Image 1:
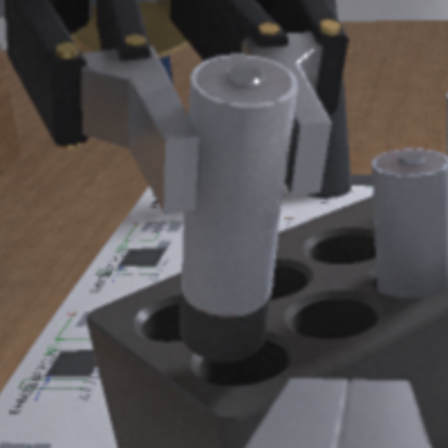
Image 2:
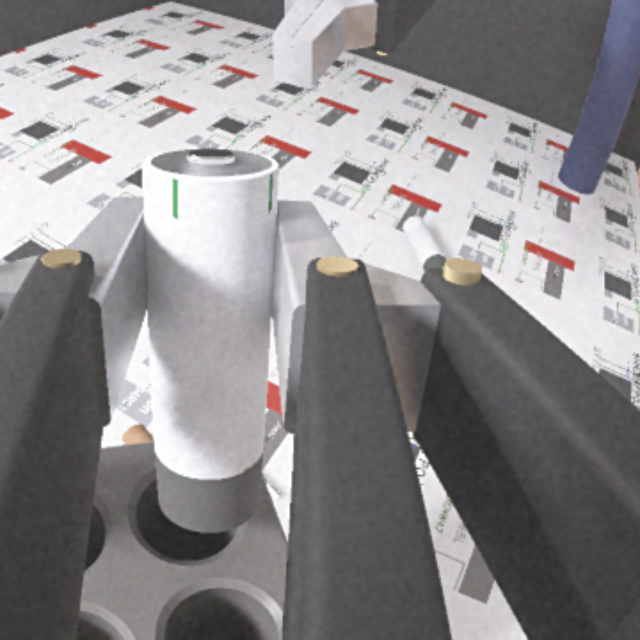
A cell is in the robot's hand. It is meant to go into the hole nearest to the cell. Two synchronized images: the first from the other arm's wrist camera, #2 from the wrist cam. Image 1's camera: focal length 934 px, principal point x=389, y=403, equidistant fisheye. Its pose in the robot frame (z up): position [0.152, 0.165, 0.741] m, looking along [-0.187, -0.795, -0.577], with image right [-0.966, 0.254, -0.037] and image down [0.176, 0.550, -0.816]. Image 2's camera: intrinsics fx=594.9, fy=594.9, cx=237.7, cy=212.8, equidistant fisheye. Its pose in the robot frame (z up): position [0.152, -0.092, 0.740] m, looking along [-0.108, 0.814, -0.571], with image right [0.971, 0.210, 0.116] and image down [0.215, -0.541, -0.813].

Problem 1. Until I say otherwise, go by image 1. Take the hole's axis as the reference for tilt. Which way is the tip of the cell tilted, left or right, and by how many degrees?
Left, 9 degrees
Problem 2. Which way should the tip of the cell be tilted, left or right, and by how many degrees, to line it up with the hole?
Right, 9 degrees
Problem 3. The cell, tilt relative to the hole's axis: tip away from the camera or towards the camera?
away
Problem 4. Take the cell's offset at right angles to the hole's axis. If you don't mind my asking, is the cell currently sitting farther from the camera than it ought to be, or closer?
closer
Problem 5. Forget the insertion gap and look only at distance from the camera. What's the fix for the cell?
Move it away from the camera.
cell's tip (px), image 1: x=223, y=332
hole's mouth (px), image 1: x=243, y=356
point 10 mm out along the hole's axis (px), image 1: x=238, y=322
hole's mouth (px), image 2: x=187, y=511
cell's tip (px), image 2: x=209, y=497
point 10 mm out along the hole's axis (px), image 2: x=190, y=490
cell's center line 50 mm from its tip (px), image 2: x=209, y=279
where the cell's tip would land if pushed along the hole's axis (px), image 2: x=206, y=514
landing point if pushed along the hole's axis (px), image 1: x=227, y=360
